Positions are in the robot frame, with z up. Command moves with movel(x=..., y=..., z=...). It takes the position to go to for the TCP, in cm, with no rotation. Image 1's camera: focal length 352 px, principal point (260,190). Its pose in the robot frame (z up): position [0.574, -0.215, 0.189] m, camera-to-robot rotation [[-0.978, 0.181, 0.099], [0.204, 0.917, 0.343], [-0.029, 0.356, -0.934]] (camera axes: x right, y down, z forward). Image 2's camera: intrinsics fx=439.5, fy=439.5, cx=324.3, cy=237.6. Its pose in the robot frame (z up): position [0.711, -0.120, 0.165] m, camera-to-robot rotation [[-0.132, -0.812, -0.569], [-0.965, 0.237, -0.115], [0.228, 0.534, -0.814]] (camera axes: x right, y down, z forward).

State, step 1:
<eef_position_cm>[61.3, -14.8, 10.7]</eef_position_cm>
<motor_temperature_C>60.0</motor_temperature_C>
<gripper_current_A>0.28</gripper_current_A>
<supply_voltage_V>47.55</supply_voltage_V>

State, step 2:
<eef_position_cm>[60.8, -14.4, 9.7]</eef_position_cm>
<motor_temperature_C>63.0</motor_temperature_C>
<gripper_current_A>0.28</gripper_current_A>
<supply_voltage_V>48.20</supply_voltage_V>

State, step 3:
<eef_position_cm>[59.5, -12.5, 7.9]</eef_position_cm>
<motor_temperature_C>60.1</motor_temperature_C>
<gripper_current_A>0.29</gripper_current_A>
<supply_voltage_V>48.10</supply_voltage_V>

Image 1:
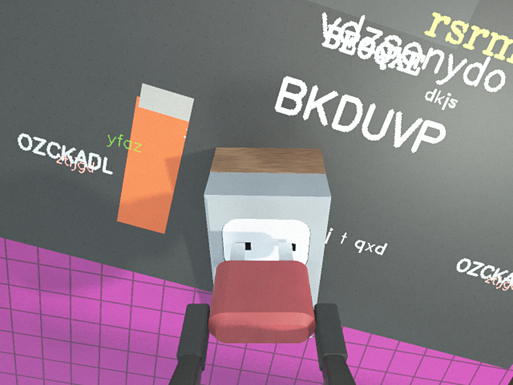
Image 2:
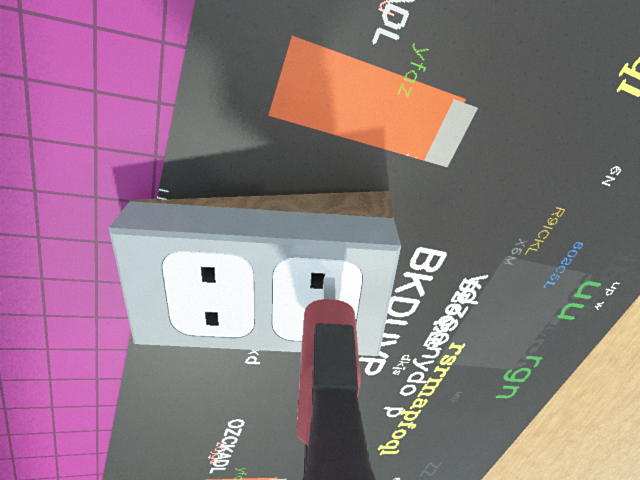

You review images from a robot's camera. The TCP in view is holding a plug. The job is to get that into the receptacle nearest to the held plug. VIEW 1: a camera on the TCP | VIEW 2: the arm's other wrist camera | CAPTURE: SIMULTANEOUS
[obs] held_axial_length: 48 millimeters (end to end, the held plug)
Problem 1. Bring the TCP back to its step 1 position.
movel(x=61.3, y=-14.8, z=10.7)

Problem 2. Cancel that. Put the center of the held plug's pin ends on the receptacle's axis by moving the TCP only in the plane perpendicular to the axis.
movel(x=59.4, y=-12.1, z=7.8)

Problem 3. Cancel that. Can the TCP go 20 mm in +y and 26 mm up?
movel(x=59.5, y=-10.5, z=10.5)
